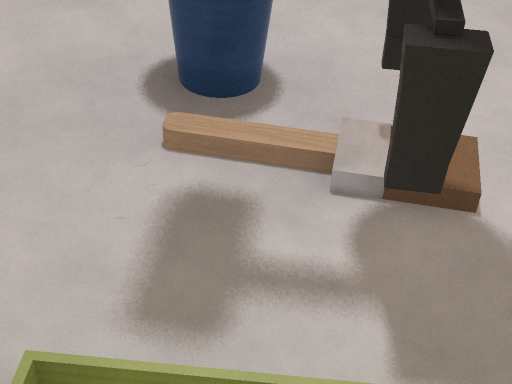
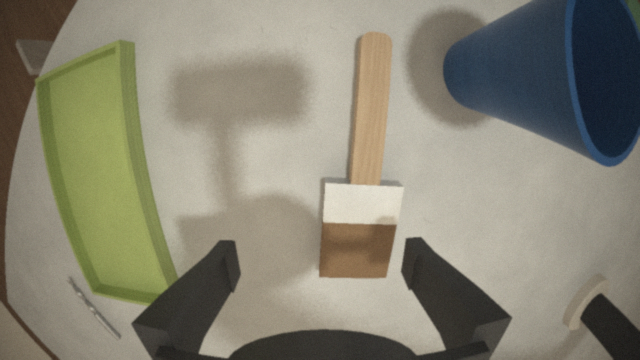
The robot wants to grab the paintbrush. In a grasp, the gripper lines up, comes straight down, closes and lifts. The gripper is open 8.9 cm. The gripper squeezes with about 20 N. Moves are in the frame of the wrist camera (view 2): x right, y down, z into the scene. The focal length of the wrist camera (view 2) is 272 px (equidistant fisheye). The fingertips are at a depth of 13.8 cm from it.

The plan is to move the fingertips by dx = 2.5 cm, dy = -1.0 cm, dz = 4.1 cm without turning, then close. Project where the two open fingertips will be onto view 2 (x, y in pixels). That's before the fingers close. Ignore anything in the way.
(292, 228) and (420, 224)

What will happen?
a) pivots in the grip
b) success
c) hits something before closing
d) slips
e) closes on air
b

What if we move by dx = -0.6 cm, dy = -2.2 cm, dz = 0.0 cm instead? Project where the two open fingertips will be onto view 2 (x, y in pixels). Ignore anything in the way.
(226, 216) and (394, 214)

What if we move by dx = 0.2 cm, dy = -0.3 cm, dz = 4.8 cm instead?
(260, 234) and (386, 232)
